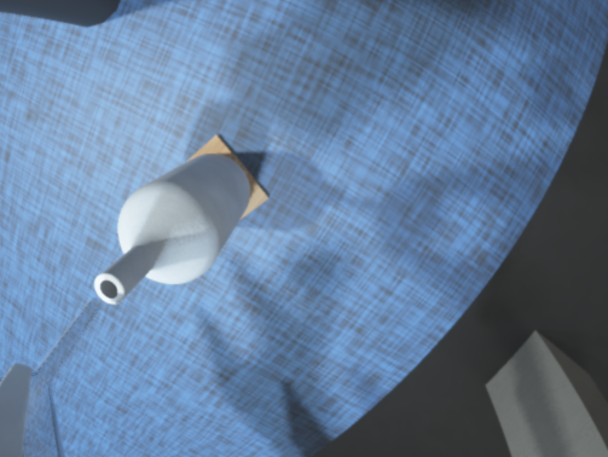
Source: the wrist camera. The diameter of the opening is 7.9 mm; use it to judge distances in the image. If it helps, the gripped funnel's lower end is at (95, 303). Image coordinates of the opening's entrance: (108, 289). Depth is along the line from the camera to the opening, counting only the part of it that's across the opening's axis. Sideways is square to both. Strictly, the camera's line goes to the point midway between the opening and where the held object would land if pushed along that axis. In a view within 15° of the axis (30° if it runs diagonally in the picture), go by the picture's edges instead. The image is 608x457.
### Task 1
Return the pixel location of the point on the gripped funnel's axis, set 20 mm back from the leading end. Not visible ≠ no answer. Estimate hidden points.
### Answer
(70, 337)
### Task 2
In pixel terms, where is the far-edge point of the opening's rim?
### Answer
(103, 294)
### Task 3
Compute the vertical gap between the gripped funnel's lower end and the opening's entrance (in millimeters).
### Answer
6.6
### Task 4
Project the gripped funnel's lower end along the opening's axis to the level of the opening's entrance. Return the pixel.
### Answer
(104, 294)
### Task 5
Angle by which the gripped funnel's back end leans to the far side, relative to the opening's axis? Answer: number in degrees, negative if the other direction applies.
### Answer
-1
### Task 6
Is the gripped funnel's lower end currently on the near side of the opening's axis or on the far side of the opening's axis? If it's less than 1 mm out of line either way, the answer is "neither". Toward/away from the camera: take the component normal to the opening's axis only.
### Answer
far side
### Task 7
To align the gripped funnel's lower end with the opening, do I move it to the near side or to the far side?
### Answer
near side
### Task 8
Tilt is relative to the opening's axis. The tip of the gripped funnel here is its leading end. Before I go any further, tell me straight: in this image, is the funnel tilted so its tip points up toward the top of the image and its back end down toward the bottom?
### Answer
Yes
